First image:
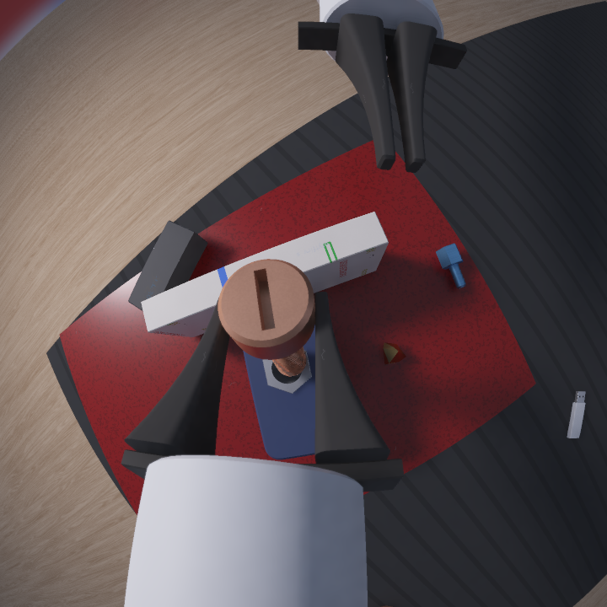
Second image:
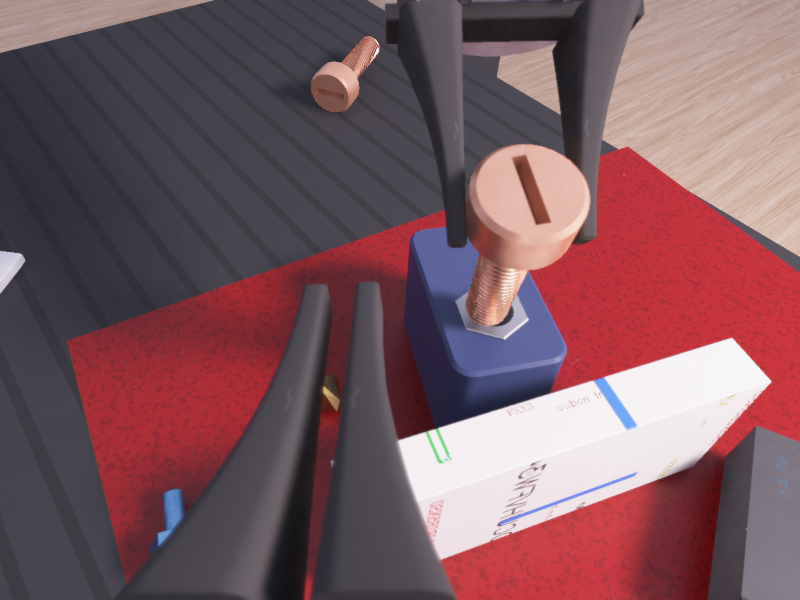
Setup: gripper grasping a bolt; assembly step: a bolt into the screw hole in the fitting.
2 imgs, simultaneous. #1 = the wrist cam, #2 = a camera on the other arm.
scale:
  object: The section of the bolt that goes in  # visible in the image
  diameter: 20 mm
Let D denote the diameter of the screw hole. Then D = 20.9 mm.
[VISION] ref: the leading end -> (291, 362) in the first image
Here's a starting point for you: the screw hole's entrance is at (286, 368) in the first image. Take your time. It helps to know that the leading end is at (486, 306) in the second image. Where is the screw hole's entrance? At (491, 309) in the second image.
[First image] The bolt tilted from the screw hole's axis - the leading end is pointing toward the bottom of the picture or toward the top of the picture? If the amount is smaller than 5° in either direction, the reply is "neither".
Down

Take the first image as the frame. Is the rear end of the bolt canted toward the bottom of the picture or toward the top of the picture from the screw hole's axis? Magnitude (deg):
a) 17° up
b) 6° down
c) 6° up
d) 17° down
a

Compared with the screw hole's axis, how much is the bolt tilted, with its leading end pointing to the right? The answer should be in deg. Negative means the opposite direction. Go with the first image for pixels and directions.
-1

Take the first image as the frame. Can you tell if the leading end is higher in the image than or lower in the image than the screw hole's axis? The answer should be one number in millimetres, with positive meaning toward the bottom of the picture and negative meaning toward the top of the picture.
-4.6

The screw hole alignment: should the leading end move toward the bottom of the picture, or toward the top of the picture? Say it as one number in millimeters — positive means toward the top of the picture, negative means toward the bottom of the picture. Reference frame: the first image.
-4.6
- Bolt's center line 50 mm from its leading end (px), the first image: (280, 336)
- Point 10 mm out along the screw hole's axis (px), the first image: (284, 369)
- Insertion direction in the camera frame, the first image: [0.11, 0.14, 0.98]
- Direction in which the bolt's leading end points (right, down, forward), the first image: [0.08, 0.43, 0.90]
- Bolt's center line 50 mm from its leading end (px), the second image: (506, 254)
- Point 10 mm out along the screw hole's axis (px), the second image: (495, 295)
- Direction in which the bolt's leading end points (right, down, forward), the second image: [-0.02, 0.41, 0.91]
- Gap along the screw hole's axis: 7.2 mm
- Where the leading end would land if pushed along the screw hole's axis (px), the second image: (484, 316)
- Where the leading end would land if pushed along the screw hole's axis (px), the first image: (292, 361)

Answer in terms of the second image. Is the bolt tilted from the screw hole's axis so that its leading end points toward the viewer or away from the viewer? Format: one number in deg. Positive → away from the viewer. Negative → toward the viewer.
+17

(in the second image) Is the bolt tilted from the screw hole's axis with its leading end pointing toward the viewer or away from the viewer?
Away

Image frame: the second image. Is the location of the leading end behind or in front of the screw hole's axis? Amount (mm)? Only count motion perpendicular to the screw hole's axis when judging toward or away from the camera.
In front, 5.6 mm

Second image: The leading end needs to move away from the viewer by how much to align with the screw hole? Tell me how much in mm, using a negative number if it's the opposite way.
+5.6
